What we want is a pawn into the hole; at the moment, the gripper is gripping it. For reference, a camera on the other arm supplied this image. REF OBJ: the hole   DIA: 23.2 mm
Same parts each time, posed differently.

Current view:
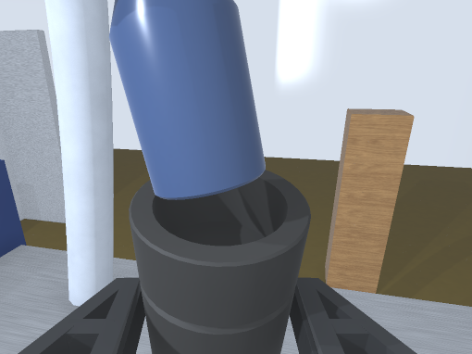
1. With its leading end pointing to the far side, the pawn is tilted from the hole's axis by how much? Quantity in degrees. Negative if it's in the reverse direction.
-17
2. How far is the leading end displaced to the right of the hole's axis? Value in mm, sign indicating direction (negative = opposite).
-2
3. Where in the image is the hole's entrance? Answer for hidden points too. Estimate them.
(220, 201)

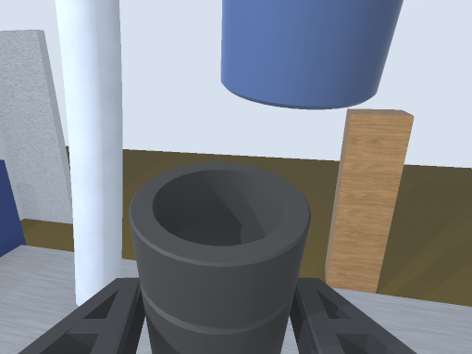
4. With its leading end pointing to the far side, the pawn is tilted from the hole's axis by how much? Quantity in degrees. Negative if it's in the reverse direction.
0
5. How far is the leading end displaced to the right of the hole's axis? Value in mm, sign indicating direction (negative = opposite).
9
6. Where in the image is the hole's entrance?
(220, 201)

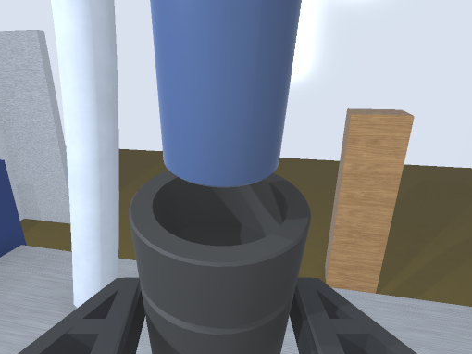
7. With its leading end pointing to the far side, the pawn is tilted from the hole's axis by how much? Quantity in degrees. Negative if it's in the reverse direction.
0
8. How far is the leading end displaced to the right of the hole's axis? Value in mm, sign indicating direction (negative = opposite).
0
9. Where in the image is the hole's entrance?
(220, 201)

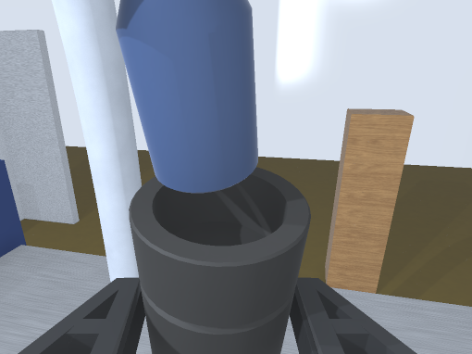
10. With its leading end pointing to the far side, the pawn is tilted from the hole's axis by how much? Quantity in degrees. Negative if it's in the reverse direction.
4
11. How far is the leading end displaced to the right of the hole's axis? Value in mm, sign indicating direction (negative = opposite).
-2
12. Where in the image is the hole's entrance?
(220, 201)

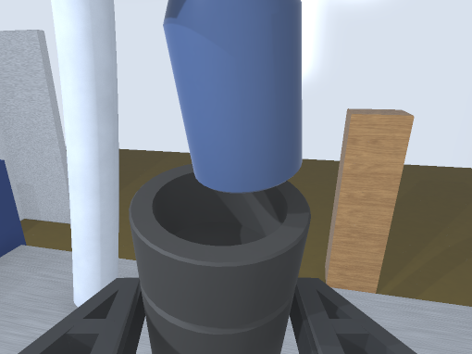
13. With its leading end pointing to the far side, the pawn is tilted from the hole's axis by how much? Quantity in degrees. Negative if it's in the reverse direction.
0
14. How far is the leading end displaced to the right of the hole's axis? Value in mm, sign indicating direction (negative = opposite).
4
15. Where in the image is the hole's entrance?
(220, 201)

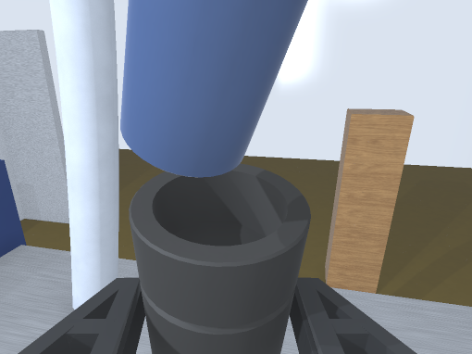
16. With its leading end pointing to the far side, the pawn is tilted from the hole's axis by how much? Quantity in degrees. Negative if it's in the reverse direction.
12
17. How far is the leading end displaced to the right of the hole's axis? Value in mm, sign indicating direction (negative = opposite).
-5
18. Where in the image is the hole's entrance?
(220, 201)

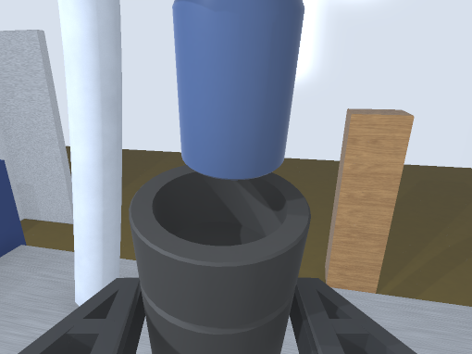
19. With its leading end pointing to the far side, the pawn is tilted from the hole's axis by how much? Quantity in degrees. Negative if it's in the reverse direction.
0
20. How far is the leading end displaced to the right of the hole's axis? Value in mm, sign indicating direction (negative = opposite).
2
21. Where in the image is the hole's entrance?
(220, 201)
